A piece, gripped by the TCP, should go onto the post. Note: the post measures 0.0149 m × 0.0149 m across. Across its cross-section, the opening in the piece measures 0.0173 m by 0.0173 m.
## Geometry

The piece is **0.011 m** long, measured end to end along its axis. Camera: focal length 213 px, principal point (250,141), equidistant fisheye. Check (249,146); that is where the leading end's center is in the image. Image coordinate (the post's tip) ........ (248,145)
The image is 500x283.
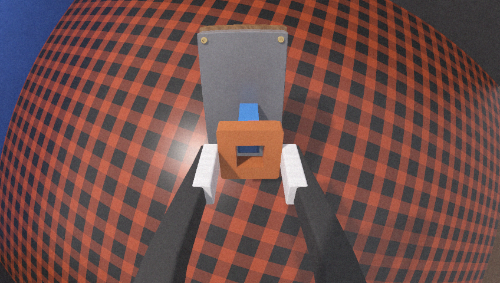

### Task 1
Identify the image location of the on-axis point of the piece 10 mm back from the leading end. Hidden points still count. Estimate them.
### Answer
(250,155)
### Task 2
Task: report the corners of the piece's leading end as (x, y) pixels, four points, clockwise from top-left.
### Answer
(218,120), (281,120), (276,167), (222,167)
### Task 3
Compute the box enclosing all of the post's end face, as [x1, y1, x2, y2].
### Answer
[239, 138, 257, 152]
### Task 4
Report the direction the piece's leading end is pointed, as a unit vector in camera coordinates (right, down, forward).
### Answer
[-0.01, -0.58, 0.82]
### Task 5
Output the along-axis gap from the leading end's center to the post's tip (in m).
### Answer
0.0003 m
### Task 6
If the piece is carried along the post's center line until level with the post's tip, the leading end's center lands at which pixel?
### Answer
(249,145)
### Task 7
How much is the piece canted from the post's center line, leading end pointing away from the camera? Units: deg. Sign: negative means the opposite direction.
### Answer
0
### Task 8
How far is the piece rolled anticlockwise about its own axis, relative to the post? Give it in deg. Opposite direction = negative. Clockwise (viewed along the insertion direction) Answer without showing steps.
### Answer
0
